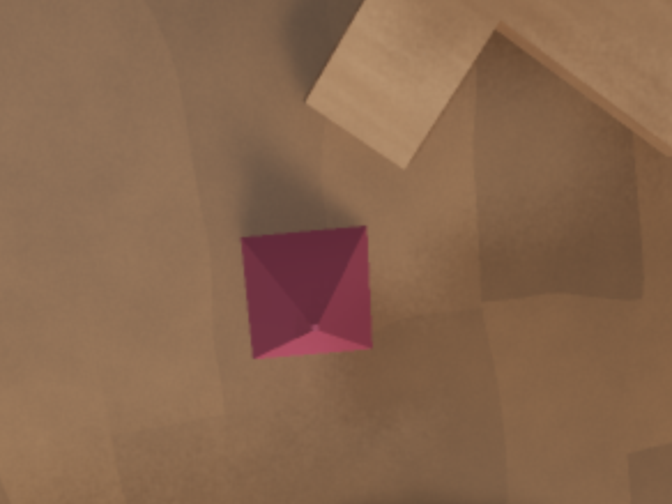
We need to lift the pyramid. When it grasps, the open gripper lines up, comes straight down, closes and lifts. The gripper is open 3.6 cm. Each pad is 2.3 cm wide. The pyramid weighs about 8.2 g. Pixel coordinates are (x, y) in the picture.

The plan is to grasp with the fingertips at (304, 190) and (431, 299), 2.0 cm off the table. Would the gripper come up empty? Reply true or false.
true
